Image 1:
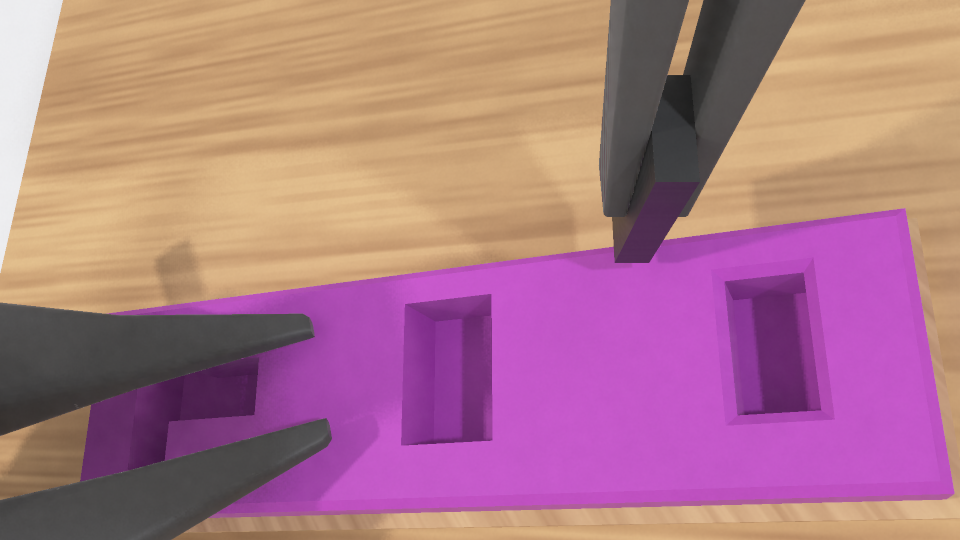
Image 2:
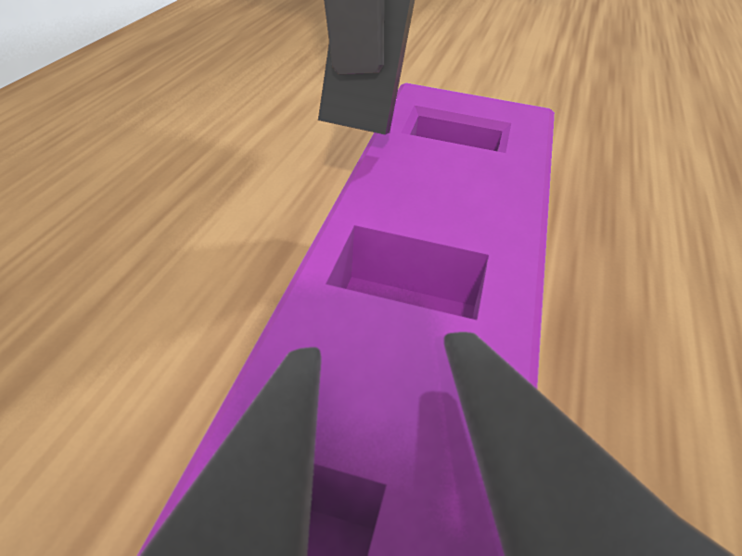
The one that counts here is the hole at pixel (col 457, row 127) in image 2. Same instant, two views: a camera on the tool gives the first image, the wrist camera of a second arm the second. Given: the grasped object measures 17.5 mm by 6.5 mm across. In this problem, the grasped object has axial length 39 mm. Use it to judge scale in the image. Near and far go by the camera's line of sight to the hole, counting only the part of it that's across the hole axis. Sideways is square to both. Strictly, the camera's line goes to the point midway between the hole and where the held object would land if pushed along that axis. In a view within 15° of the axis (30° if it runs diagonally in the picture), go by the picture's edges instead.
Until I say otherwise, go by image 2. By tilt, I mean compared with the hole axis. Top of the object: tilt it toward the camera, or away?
Toward

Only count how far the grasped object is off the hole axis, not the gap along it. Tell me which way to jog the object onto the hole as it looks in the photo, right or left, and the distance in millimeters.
Right, 28 millimeters

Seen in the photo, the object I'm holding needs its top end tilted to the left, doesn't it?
Yes

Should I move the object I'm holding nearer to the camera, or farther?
I should move it farther.

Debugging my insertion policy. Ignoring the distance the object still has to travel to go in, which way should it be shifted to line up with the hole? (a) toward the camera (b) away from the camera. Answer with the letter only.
b

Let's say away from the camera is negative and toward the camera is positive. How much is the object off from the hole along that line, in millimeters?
+18 mm
